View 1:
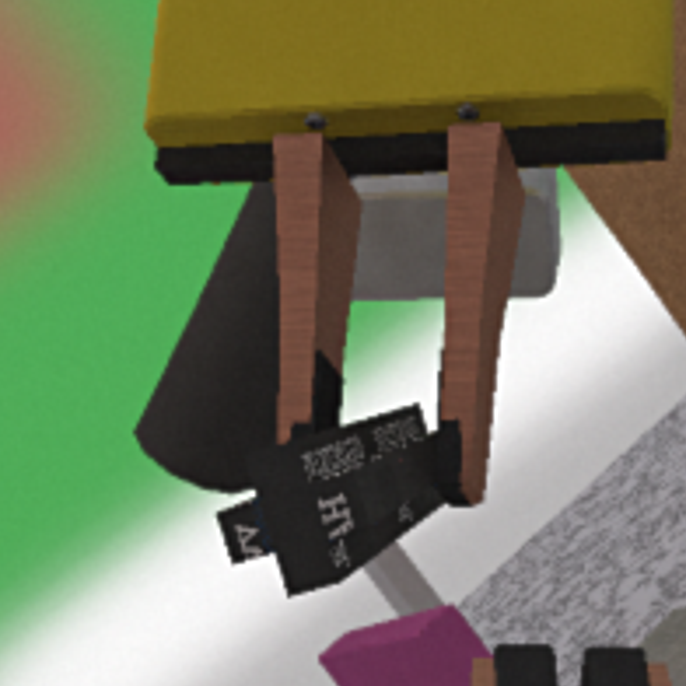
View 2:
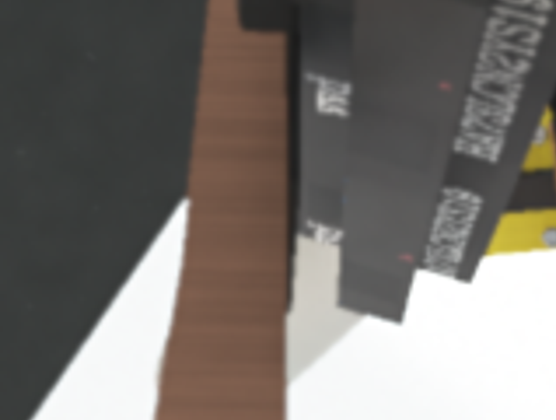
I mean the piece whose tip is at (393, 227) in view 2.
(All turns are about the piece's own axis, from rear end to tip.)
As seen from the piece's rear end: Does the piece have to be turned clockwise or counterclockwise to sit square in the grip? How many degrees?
Counterclockwise, 16°
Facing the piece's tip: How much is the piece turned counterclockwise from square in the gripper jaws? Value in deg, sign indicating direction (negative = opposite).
16
